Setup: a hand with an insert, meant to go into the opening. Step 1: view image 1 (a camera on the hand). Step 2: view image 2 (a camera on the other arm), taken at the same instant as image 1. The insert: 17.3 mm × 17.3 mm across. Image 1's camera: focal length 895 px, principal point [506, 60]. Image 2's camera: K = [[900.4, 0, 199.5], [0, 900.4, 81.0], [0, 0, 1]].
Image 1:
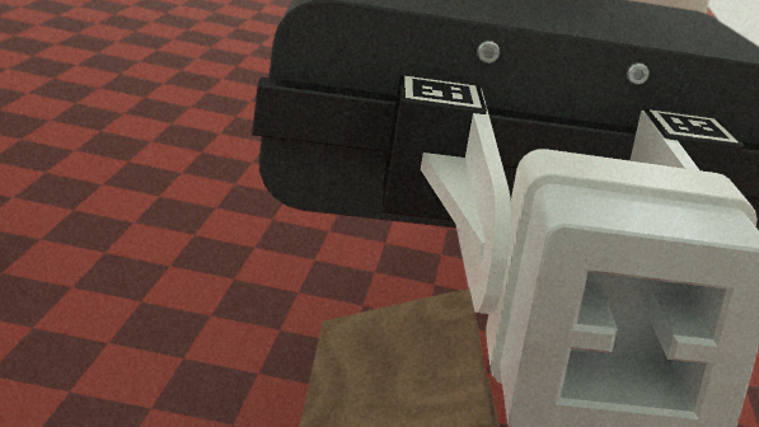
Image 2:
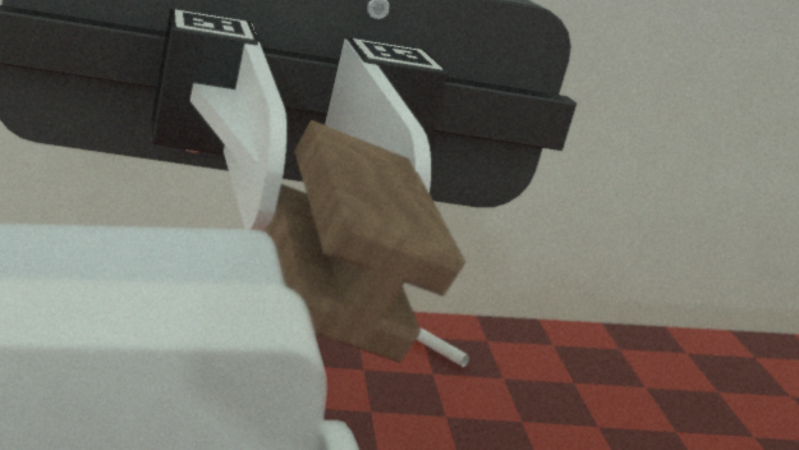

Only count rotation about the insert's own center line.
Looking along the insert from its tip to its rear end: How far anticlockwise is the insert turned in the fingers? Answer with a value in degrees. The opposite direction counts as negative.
-14
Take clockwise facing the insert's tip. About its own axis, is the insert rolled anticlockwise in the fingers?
no
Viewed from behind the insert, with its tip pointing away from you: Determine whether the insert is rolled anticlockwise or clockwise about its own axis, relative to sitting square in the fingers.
anticlockwise
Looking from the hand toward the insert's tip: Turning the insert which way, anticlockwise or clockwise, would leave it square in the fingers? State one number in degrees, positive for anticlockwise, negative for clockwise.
-14
